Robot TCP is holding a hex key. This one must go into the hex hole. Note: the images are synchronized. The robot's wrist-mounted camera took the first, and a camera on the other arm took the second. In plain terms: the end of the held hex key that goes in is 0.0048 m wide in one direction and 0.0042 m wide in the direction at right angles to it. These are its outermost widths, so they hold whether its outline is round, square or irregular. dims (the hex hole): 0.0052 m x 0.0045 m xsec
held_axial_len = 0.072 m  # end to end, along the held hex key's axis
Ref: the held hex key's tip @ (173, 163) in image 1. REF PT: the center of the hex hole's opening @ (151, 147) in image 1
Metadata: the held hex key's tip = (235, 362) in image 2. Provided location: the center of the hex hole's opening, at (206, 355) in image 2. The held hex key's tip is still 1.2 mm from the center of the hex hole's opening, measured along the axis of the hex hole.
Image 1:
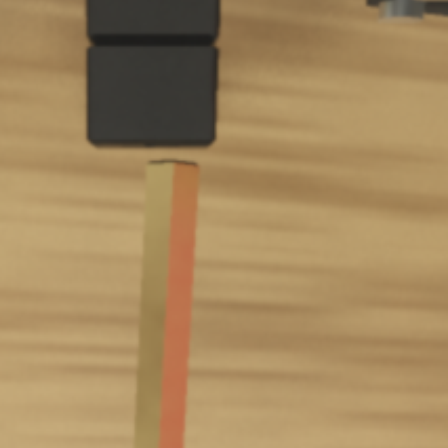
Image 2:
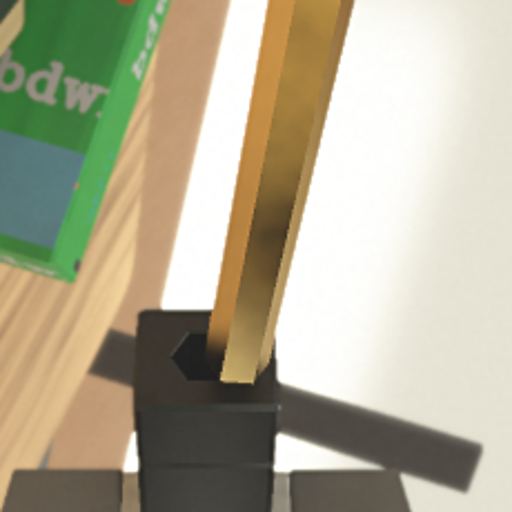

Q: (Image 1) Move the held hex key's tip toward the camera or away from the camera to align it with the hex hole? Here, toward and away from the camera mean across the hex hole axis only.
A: away

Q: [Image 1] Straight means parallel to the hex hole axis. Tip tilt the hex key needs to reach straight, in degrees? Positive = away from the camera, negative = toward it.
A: -7°

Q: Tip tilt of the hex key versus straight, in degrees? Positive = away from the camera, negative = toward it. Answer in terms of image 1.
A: +7°

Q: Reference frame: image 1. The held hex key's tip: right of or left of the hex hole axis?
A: right

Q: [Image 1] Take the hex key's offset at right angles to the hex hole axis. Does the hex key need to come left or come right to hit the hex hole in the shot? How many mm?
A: Left, 2 mm
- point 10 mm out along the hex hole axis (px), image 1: (149, 275)
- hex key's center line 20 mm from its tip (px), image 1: (159, 416)
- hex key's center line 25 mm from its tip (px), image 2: (294, 81)
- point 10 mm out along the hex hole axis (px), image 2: (206, 262)
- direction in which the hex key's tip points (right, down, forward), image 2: [-0.12, 0.71, 0.69]
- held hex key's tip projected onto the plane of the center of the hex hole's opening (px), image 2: (235, 373)
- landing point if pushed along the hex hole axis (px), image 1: (173, 146)

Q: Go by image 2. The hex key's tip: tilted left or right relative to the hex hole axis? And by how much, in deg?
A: left, 7°

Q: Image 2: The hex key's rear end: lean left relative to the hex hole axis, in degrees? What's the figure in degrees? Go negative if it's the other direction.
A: -7

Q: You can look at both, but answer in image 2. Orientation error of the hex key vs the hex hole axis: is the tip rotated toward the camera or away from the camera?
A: toward

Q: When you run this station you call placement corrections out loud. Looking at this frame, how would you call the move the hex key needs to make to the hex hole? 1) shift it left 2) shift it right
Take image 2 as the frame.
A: 1

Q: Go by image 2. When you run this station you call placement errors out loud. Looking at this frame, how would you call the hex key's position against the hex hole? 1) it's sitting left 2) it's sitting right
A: 2
